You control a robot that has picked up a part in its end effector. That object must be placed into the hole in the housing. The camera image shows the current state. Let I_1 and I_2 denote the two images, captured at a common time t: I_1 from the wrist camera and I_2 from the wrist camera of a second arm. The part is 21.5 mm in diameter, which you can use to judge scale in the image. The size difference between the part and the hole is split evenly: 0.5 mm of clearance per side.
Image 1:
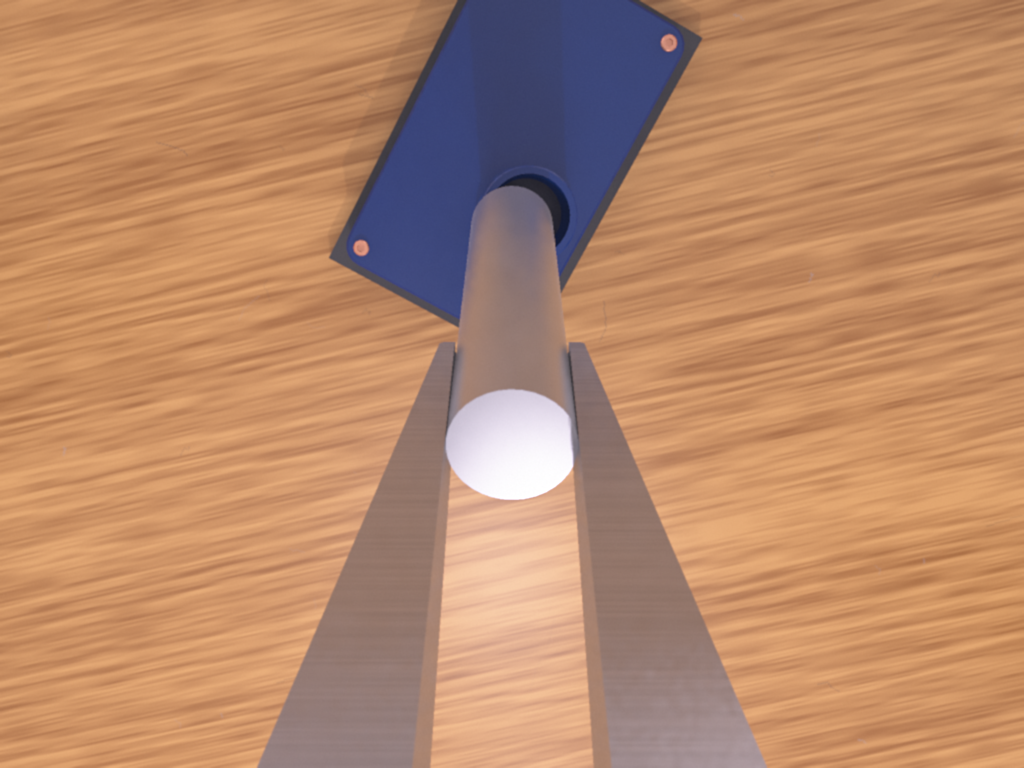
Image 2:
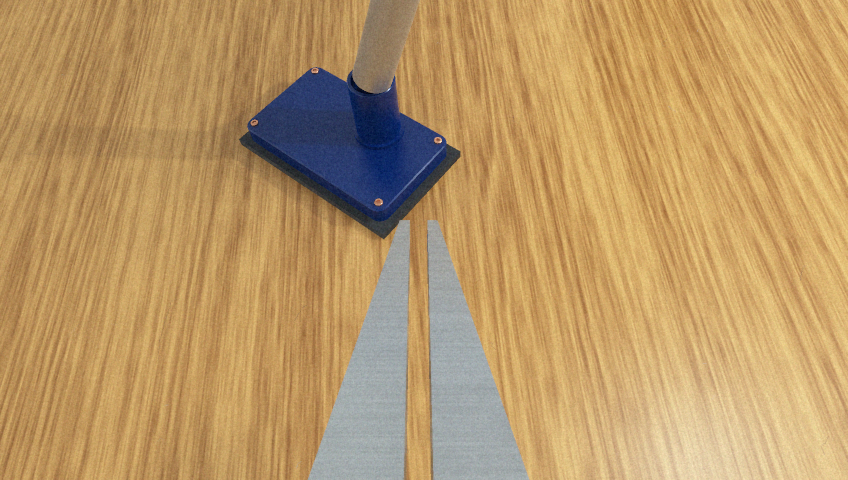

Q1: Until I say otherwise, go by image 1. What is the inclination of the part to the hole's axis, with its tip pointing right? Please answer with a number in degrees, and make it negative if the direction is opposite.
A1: 1

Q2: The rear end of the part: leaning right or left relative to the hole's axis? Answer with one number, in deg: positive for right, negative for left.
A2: -1

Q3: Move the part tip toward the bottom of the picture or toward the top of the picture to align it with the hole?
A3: up

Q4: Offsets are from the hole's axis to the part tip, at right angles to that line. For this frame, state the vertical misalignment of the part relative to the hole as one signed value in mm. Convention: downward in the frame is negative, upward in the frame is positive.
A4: -2.5 mm

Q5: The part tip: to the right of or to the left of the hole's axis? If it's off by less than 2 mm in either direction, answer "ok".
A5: left

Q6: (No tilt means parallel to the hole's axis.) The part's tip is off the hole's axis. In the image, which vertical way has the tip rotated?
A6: Up

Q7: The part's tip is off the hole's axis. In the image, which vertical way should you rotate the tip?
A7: Down
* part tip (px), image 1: [512, 225]
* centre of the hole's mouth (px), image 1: [528, 215]
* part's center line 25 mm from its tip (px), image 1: [512, 261]
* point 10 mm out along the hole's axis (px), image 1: [530, 216]
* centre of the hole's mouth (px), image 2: [370, 78]
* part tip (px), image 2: [372, 77]
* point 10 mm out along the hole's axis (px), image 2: [368, 64]
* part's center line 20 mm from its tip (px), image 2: [380, 50]
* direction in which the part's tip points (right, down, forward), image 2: [-0.27, 0.43, 0.86]
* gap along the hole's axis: 5.8 mm
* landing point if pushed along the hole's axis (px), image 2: [373, 85]
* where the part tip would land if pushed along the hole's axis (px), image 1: [511, 225]
